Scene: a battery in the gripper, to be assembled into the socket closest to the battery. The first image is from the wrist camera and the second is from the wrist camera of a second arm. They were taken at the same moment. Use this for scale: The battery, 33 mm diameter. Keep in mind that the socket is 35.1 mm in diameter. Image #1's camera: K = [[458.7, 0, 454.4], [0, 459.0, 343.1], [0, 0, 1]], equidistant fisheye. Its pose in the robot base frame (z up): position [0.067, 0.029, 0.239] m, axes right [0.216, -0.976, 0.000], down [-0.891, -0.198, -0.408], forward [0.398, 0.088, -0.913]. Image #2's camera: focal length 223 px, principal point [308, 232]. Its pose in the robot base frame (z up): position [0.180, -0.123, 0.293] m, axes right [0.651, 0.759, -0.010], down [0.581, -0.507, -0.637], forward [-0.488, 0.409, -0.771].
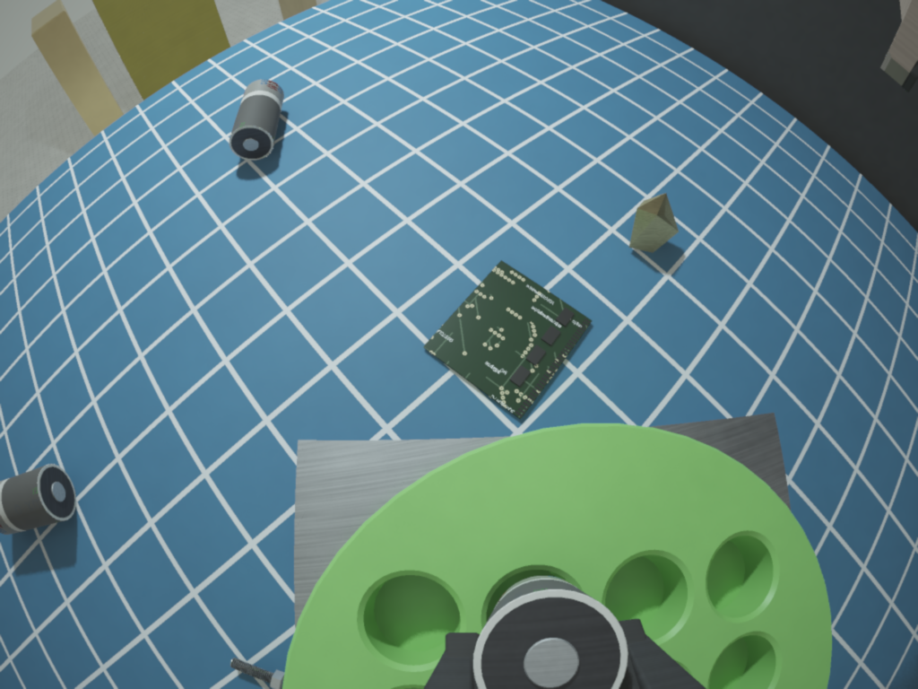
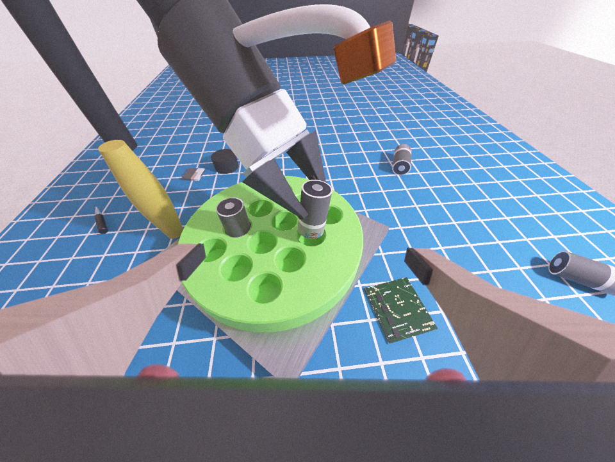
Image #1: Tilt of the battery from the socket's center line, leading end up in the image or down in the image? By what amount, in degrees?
2° down
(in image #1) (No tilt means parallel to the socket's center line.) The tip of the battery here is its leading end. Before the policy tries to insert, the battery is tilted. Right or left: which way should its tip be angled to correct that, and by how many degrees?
Left, 8 degrees
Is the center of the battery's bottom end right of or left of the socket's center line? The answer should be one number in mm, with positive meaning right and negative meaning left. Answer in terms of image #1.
0.3
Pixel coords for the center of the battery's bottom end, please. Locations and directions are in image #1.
[541, 621]
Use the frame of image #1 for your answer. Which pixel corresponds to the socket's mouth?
[535, 616]
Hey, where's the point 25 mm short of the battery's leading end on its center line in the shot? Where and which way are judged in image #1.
[544, 634]
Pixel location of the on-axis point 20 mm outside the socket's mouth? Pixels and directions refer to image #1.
[546, 626]
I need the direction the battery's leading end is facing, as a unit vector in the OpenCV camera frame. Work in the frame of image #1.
[0.15, 0.44, 0.89]
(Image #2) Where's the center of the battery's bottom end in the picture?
[310, 229]
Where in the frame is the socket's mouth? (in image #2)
[311, 234]
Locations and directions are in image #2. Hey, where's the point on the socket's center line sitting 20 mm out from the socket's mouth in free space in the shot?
[311, 223]
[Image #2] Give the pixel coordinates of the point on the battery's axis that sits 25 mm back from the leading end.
[313, 214]
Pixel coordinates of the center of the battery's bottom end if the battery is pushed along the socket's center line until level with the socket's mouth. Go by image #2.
[310, 234]
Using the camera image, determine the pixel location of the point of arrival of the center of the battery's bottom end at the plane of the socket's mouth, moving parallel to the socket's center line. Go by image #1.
[536, 617]
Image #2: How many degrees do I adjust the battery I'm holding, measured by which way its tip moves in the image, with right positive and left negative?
7°
